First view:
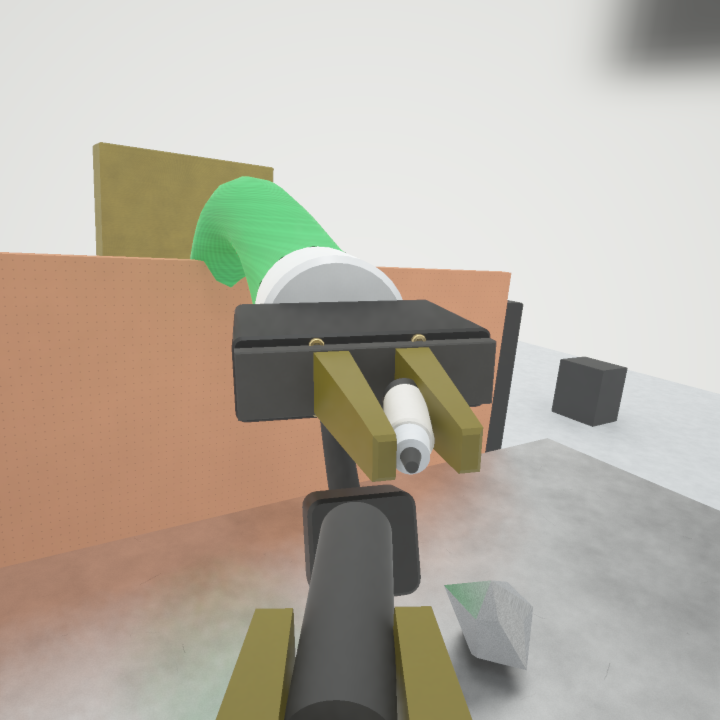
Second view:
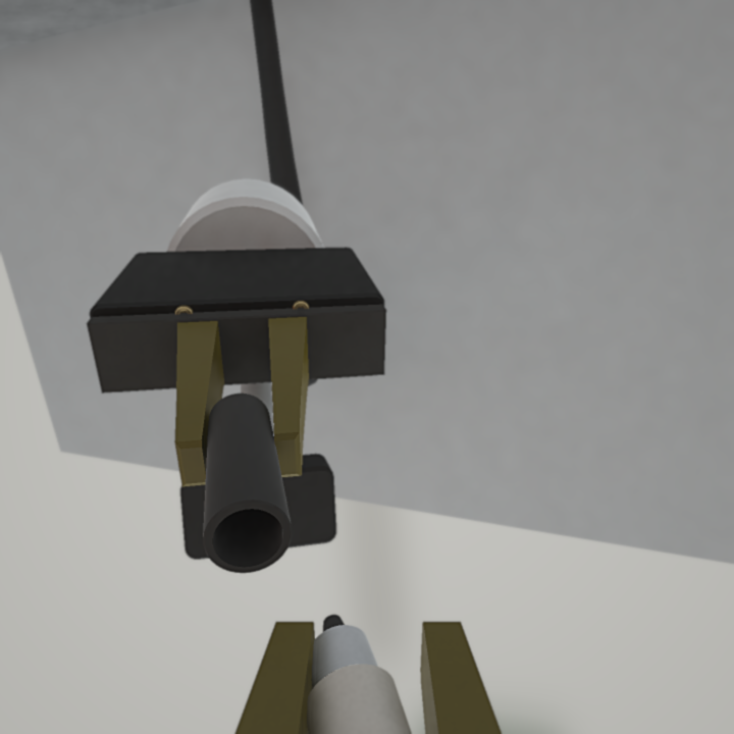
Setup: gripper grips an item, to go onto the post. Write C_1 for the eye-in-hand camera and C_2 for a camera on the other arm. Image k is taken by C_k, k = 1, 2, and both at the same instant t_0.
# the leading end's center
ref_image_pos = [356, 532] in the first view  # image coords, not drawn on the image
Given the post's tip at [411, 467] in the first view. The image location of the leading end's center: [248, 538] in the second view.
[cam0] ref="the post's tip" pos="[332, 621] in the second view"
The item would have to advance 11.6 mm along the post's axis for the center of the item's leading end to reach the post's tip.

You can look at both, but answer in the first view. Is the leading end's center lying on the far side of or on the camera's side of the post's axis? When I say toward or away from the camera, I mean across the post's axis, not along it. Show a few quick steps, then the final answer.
The first view: leading end at [356, 532], post at [411, 467]
The second view: leading end at [248, 538], post at [332, 621]
Let g be the gap along the axis, d the offset away from the first view's camera, and s the offset to the right in the first view
s ≈ -11.5 mm
In the first view it looks 11.5 mm out along the axis: 0.45 g + 0.89 d + 0.1 s = 11.5
In the second view it looks 15.5 mm out along the axis: 0.72 g + 0.68 d - 0.13 s = 15.5
Solving: g = 11.5 mm, d = 8.4 mm
Final answer: Far side
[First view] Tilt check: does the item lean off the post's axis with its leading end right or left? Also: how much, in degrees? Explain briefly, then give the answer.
Leading end at [356, 532]
30 mm back along its center line: [346, 652]
If it were straight, that would be at [346, 652]
The difference has a component of 0.0 px left
At about 6.96 px/mm, that's 0.0 / 6.96 = 0.0 mm
Its back end leans asin(0.0 / 30) = 0° that way
Final answer: 0°
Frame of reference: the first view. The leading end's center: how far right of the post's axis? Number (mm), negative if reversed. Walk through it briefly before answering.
Leading end at [356, 532], post at [411, 467]
Gap along the axis ≈ 11.6 mm
Pushed straight on, it lands at [358, 502]
Its miss has a component of 53.6 px left
Scale that way ≈ 4.66 px/mm
Offset = 53.6 / 4.66 = 11.5 mm
Final answer: -11.5
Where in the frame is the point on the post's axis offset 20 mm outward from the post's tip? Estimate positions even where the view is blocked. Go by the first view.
[417, 518]
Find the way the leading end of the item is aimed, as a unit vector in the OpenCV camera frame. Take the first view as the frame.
[0.04, -0.27, 0.96]
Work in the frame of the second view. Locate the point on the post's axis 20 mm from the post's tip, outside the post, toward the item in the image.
[312, 539]
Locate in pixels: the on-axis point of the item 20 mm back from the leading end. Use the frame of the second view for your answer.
[243, 474]
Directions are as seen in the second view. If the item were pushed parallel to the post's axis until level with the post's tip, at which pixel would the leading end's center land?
[252, 589]
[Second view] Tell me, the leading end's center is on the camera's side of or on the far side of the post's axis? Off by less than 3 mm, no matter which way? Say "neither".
Camera's side
